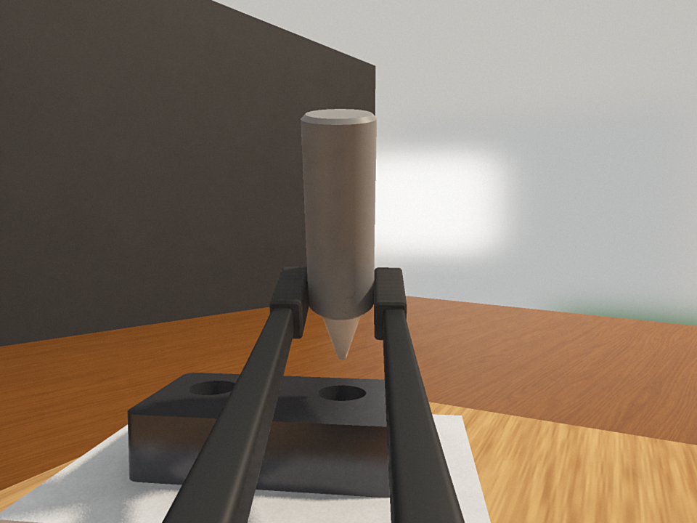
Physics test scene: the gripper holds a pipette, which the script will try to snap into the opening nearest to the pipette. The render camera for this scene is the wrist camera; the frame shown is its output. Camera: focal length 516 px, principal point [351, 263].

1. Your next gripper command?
Tilt the pipette's tail end 20 degrees further from the camera, pivoting on its tip. Move the pipette 3 mm further from the camera. Then guide it straight in.
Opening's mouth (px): [341, 392]
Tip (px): [342, 357]
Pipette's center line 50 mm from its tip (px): [339, 167]
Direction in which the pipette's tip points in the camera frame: [0.00, 0.91, 0.41]
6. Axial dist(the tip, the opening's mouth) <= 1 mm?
No
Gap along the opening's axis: 10 mm
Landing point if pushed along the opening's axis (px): [341, 396]
